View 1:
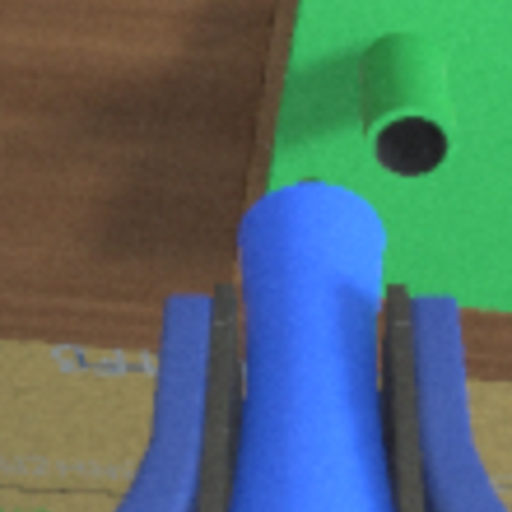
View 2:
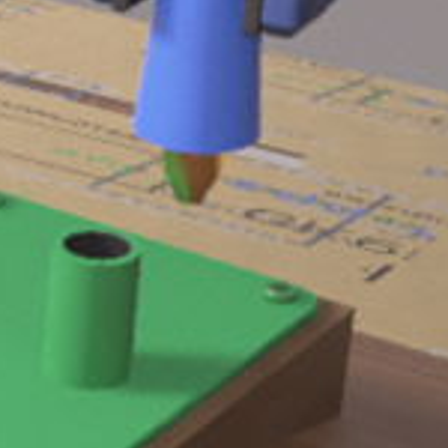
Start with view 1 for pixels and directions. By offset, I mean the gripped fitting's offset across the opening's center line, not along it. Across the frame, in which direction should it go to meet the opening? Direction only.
right
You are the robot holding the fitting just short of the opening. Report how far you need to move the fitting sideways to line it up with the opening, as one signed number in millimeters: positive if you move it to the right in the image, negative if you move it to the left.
+12.0 mm
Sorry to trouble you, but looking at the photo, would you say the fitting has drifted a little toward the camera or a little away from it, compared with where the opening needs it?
toward
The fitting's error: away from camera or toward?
Toward the camera.
